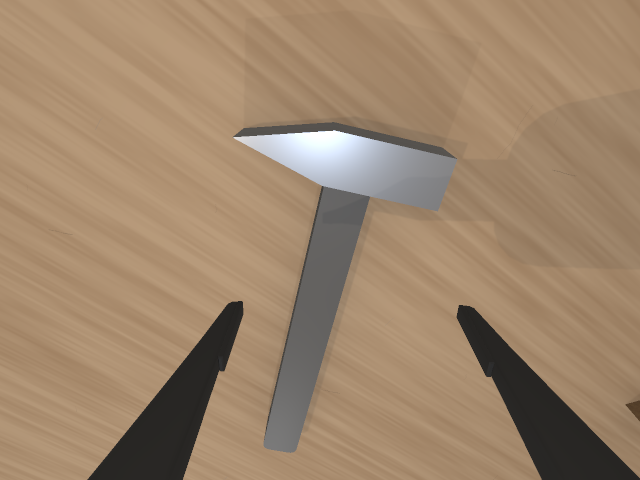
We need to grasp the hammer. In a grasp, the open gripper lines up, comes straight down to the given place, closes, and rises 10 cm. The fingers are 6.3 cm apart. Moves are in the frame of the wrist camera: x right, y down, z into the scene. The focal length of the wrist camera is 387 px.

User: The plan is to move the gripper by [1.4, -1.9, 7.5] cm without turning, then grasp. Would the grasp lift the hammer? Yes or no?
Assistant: Yes

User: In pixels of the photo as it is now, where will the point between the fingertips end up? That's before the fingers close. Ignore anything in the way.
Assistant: [366, 242]

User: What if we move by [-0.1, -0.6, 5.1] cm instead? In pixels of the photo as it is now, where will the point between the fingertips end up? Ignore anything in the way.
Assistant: [337, 272]

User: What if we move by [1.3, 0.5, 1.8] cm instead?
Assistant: [385, 313]

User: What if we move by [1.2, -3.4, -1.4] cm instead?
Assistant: [400, 186]

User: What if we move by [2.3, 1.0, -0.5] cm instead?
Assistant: [432, 348]

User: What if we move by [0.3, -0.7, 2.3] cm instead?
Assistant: [353, 278]

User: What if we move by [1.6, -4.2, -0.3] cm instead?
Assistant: [407, 163]

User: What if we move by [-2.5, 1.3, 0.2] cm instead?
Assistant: [267, 349]
